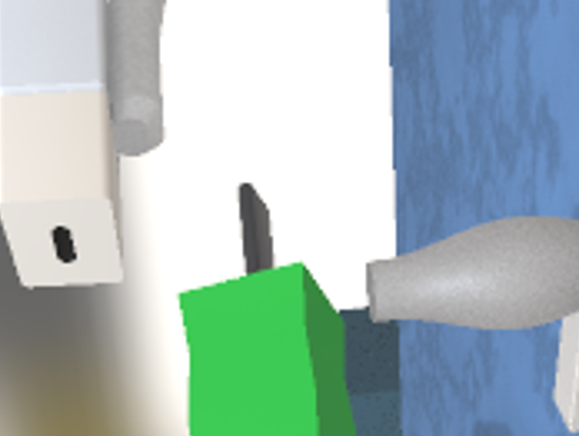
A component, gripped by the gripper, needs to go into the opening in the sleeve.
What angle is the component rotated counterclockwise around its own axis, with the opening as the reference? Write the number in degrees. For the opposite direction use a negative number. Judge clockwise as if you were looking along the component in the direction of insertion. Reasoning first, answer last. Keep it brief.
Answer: Across its tip, its midline runs from x=246, y=200 to x=260, y=196
Matched to the opening, that would run from x=246, y=198 to x=260, y=197
So it's rolled about 21° counterclockwise
=> 21

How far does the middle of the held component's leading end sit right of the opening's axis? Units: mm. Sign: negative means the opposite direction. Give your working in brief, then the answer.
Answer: Tip at x=253, y=198, opening at x=63, y=245
Gap along the axis ≈ 2.8 mm
Pushed straight in, it lands at x=252, y=178
Its miss has a component of 190.9 px right
Scale that way ≈ 7.59 px/mm
Offset = 190.9 / 7.59 = 25.2 mm
=> 25.2

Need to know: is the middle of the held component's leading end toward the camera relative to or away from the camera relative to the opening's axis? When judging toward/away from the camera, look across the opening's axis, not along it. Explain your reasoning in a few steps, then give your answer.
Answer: Tip at x=253, y=198, opening at x=63, y=245
Gap along the axis ≈ 2.8 mm
Pushed straight in, it lands at x=252, y=178
Its miss has a component of 60.0 px toward the camera
Scale that way ≈ 4.38 px/mm
Offset = 60.0 / 4.38 = 13.7 mm
=> Toward

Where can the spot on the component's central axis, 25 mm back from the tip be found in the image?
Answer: x=271, y=382

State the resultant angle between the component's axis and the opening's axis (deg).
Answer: 3°
